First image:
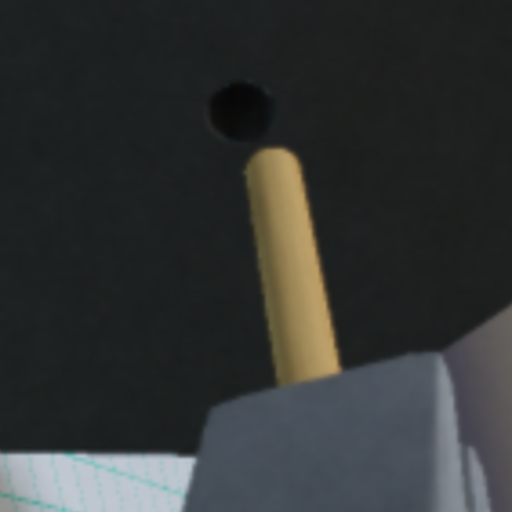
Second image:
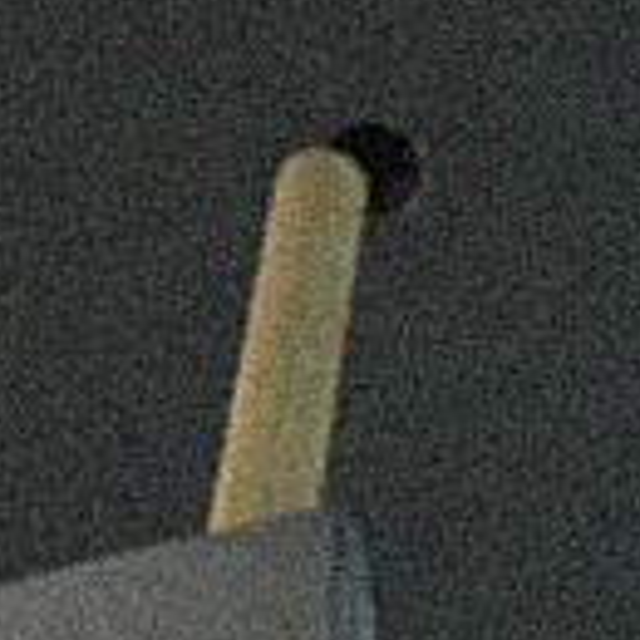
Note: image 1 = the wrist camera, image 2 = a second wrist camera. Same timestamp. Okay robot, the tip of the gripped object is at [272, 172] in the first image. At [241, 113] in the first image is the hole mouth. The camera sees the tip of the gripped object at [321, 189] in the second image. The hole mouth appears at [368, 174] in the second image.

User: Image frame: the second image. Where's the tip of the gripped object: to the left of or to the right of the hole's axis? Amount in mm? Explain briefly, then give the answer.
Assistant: Tip at [321, 189], hole at [368, 174]
Gap along the axis ≈ 5.5 mm
Pushed straight in, it lands at [324, 135]
Its miss has a component of 45.9 px to the left
Scale that way ≈ 19.5 px/mm
Offset = 45.9 / 19.5 = 2.4 mm
Answer: Left, 2.4 mm
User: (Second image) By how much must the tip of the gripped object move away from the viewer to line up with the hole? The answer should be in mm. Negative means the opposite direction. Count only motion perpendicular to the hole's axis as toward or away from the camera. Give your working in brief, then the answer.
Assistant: The second image: tip at [321, 189], hole at [368, 174]
The first image: tip at [272, 172], hole at [241, 113]
Let g be the gap along the axis, d the offset away from the second image's camera, and s the offset to the right in the second image
s ≈ -2.4 mm
In the second image it looks 0.7 mm out along the axis: 0.48 g + 0.88 d + 0.02 s = 0.7
In the first image it looks 4.7 mm out along the axis: 0.52 g - 0.85 d + 0.01 s = 4.7
Solving: g = 5.5 mm, d = -2.2 mm
Answer: 2.2
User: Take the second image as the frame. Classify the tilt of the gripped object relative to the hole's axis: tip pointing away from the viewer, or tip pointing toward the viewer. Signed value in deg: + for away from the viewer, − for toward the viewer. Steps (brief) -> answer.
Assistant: Tip at [321, 189]
20 mm back along its center line: [279, 428]
If it were straight, that would be at [308, 413]
The difference has a component of 17.5 px away from the viewer
At about 19.03 px/mm, that's 17.5 / 19.03 = 0.9 mm
Its tail end leans asin(0.9 / 20) = 3° that way, so its tip points toward the viewer
Answer: -3
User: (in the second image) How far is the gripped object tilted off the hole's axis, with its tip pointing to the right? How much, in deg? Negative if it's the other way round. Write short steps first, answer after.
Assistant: Tip at [321, 189]
20 mm back along its center line: [279, 428]
If it were straight, that would be at [308, 413]
The difference has a component of 28.4 px to the left
At about 22.65 px/mm, that's 28.4 / 22.65 = 1.3 mm
Its tail end leans asin(1.3 / 20) = 4° that way, so its tip points to the right
Answer: 4
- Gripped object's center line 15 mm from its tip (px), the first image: [290, 276]
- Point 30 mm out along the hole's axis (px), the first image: [248, 342]
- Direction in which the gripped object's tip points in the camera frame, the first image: [-0.12, -0.67, 0.73]
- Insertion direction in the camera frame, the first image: [-0.06, -0.71, 0.70]
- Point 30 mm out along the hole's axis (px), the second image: [358, 514]
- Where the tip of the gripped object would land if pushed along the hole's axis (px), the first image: [270, 135]
